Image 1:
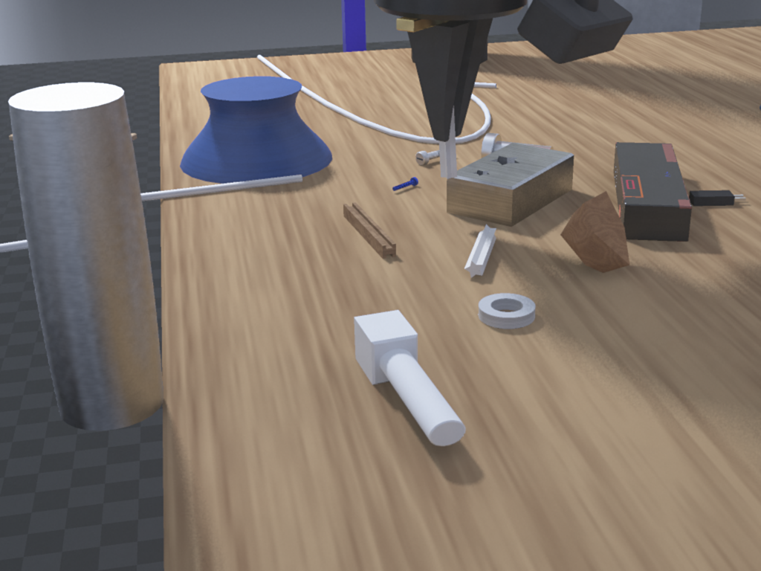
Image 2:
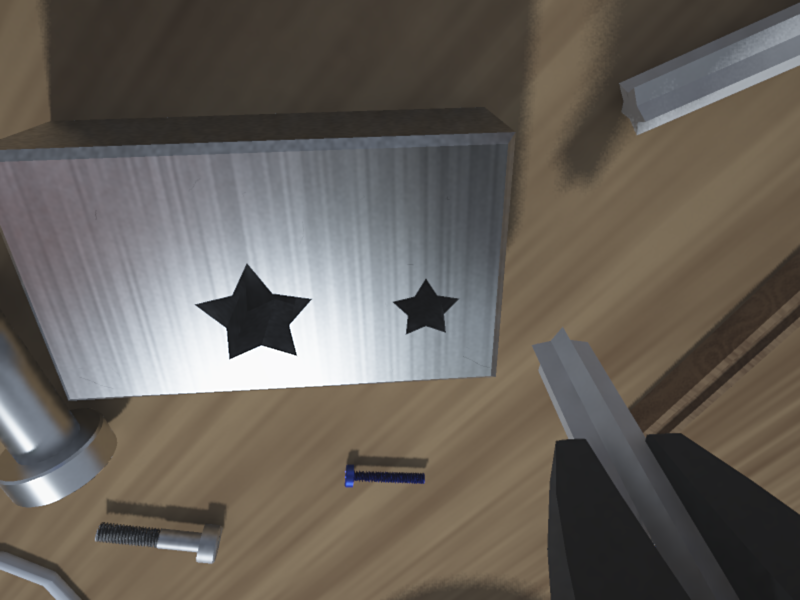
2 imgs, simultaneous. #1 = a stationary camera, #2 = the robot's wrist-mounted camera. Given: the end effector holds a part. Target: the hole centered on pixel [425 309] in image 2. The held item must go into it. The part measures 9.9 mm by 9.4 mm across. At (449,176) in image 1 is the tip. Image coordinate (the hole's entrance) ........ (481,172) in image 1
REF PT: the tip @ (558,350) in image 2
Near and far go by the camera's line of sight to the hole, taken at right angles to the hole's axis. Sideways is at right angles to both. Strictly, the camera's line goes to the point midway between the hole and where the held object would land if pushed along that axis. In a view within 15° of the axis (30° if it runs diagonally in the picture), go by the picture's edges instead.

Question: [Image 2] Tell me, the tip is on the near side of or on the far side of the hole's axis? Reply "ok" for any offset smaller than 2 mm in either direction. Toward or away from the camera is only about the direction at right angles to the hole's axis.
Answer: far side
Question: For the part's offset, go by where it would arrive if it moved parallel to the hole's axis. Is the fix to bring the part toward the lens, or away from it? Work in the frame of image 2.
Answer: Toward the lens, 16.0 mm.
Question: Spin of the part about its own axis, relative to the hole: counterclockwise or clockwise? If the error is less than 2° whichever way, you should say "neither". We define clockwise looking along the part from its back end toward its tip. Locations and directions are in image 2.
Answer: neither
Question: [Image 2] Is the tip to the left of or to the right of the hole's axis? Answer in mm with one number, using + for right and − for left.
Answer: 18.3
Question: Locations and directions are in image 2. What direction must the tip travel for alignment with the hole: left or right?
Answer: left
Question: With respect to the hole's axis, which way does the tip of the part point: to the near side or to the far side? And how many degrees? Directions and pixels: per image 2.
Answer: 3.5° to the near side
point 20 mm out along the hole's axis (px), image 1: (482,140)
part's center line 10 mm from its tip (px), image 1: (448,159)
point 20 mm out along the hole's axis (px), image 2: (441,381)
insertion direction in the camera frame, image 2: [-0.06, -0.48, 0.88]
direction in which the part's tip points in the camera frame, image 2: [-0.07, -0.53, 0.84]
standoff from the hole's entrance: 2.8 mm
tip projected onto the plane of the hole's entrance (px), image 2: (553,342)
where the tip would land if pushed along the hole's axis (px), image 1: (449,181)
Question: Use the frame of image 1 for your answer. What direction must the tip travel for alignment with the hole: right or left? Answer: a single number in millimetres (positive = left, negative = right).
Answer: -18.8
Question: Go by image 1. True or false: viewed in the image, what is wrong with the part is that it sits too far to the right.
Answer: False
